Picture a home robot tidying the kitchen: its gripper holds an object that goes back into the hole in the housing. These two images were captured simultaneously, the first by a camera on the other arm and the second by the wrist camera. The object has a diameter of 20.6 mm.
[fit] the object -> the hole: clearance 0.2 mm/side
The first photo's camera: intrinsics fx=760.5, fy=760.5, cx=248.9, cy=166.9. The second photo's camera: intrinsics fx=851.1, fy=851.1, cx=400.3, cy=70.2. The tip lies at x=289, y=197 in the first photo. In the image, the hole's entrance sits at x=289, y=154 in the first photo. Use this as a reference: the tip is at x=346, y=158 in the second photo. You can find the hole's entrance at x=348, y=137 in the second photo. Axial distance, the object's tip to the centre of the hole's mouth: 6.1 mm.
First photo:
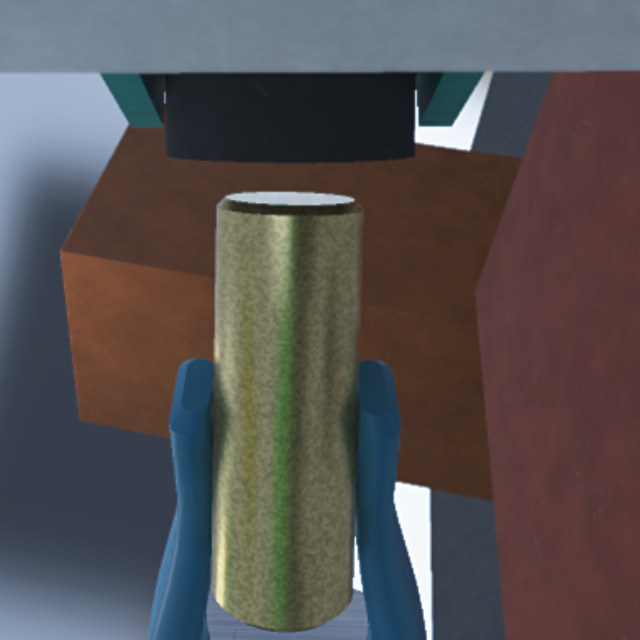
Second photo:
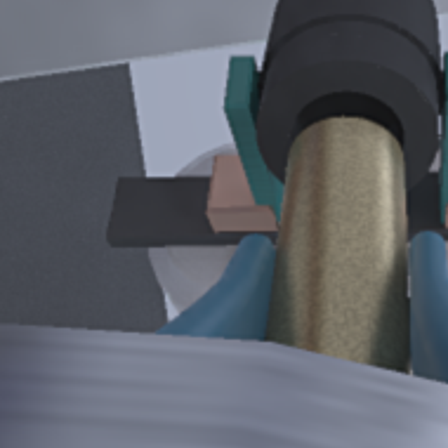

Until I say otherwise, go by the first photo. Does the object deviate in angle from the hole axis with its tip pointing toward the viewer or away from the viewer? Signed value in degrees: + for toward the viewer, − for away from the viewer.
-1

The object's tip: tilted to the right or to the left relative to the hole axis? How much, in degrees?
1° right

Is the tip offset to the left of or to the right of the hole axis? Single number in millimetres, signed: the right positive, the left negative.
0.1

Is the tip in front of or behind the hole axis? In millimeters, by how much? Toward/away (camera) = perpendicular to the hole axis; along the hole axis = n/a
0.1 mm in front

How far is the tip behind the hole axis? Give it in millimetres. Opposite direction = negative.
-0.1

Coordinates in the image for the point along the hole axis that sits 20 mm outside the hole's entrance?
x=289, y=295

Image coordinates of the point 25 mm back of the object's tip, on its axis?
x=286, y=373

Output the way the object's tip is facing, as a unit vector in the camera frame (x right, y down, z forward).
[0.02, -1.00, -0.06]

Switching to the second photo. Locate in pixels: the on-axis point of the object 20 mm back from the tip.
x=342, y=239

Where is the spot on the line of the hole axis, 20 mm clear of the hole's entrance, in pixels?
x=342, y=211

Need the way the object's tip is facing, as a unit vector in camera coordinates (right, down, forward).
[-0.03, -0.56, 0.83]

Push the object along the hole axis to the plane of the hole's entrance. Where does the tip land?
x=347, y=137

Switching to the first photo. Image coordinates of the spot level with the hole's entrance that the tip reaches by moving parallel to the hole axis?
x=290, y=154
